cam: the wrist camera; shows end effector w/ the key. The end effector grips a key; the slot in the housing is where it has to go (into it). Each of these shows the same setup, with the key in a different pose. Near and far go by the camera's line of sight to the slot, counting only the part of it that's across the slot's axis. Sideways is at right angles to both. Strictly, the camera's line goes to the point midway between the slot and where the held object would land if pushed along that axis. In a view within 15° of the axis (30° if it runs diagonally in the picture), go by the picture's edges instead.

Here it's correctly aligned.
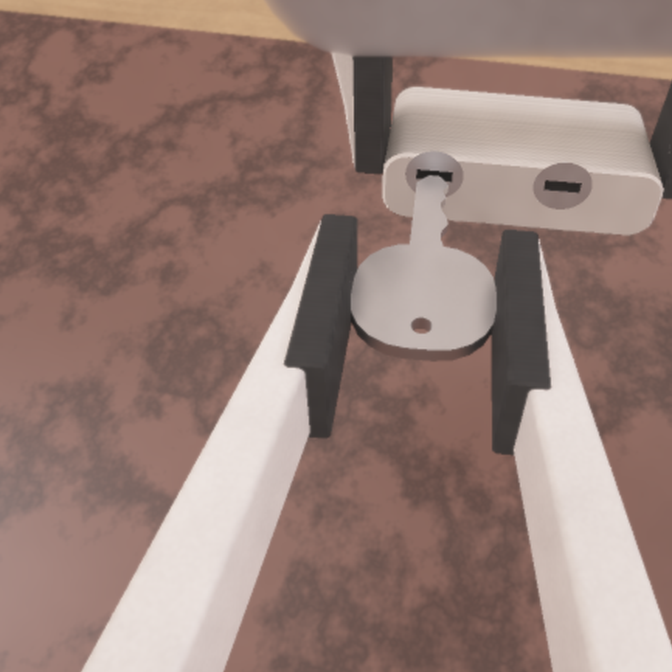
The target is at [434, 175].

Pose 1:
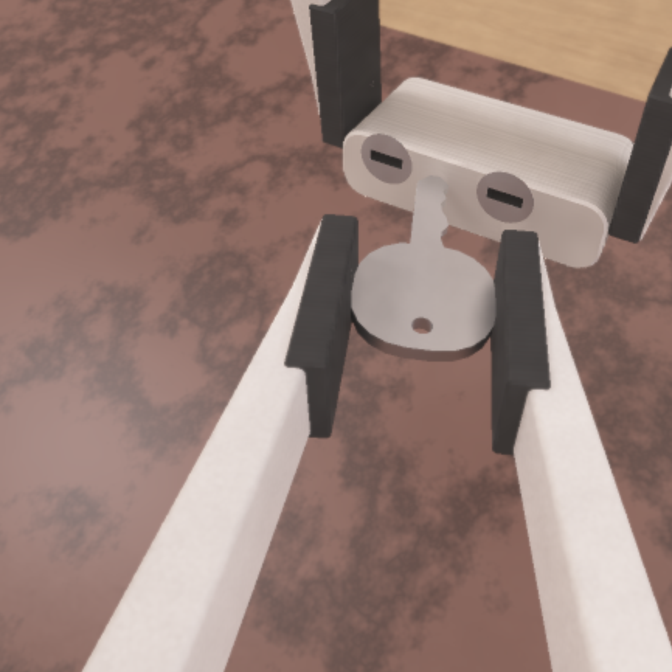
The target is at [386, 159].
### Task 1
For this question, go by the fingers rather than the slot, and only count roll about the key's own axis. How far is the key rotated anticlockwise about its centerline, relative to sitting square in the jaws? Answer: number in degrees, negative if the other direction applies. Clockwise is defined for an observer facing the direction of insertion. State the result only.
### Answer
-3.6
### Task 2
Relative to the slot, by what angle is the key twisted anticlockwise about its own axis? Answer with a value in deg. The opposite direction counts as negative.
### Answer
-3.8
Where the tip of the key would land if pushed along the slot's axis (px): [435, 178]
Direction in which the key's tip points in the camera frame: [0.06, -0.67, 0.74]
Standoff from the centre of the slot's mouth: 1 mm

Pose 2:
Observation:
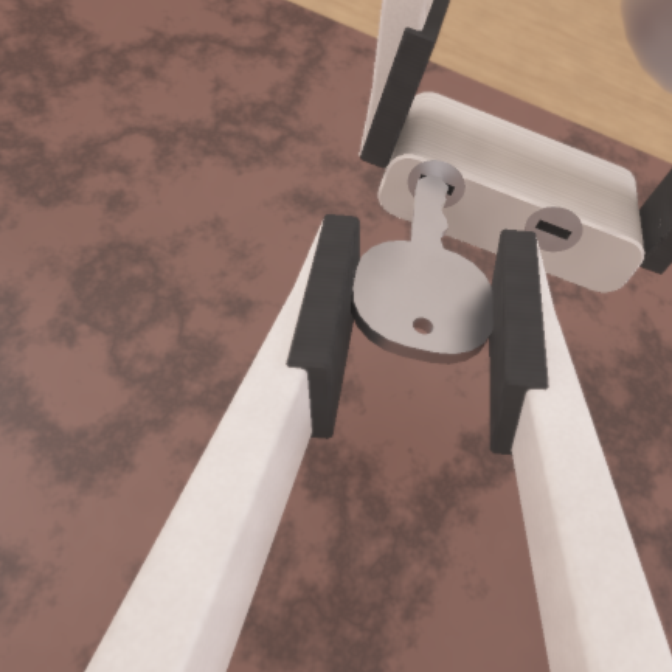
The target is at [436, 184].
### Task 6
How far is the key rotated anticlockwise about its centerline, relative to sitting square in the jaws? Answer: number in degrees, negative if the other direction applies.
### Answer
-11.5
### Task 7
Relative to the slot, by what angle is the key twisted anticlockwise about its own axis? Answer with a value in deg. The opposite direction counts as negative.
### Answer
+4.4
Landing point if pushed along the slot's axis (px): [434, 178]
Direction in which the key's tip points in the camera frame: [0.06, -0.67, 0.74]
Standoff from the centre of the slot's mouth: 0 mm

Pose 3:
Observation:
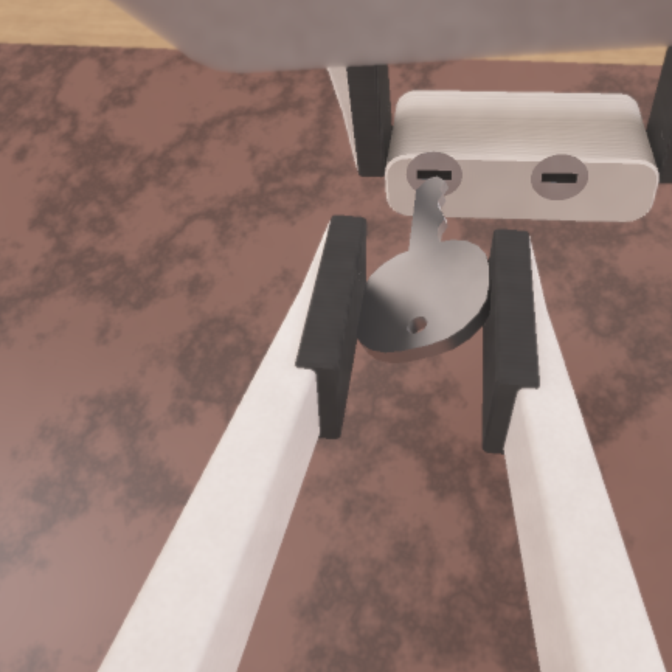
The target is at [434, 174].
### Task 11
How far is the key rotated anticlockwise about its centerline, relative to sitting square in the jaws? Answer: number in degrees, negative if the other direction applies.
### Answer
+26.5
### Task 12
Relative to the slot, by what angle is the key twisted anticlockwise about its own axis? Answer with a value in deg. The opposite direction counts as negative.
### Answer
+22.1
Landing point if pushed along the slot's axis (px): [435, 164]
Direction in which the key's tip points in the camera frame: [0.06, -0.66, 0.75]
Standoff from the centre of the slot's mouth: 7 mm

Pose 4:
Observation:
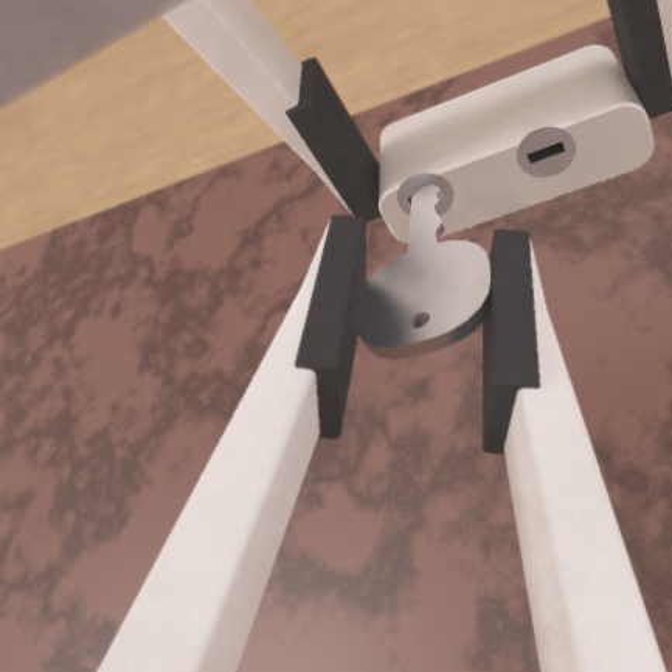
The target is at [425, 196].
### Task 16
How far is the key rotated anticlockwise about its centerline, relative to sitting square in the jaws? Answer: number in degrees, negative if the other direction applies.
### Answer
+26.0
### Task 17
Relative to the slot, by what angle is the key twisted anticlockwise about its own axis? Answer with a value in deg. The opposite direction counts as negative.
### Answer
-0.5
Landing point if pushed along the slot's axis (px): [428, 185]
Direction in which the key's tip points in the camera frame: [0.03, -0.60, 0.80]
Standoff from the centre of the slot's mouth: 2 mm
